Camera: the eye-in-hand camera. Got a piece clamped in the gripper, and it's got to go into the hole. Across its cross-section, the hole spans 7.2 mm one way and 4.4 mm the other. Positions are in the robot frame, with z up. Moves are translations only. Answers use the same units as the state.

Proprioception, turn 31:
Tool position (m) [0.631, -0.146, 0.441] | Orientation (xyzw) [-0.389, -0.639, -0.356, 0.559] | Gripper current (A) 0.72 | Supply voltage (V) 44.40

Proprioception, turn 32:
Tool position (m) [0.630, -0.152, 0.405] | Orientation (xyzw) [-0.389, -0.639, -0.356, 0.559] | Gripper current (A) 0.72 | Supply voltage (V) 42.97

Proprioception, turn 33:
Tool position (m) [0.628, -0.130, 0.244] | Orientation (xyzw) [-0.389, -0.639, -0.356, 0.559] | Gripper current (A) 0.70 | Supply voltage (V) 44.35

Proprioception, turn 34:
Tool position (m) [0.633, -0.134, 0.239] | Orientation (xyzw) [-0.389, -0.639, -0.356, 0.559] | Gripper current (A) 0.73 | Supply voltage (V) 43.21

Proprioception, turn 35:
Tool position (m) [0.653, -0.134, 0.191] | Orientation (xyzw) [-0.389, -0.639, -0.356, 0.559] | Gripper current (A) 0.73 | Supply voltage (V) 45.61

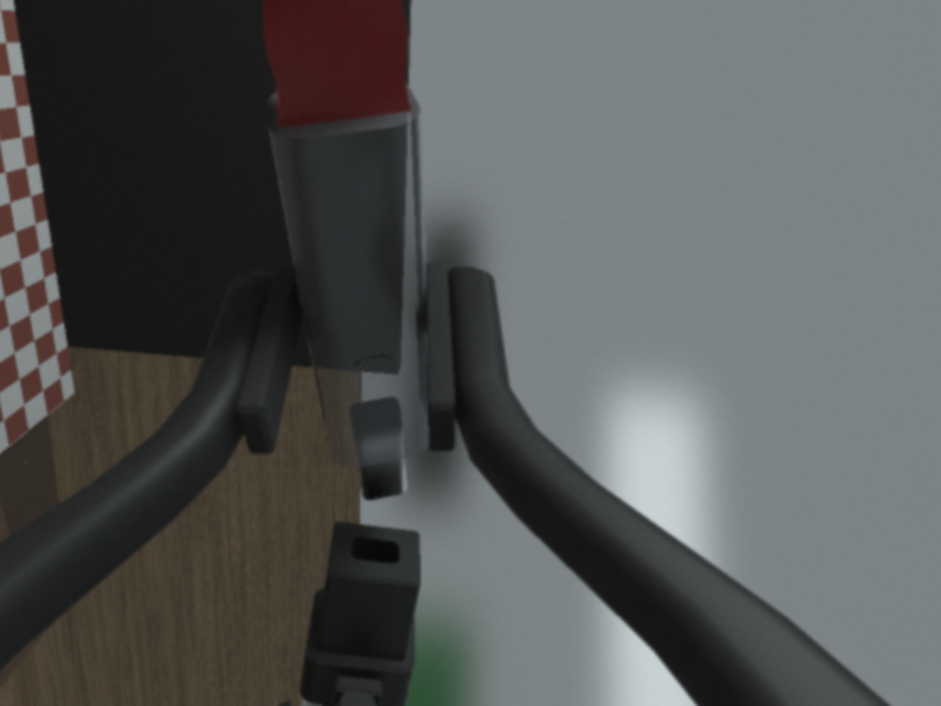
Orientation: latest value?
[-0.389, -0.639, -0.356, 0.559]
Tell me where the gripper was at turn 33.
[0.628, -0.130, 0.244]
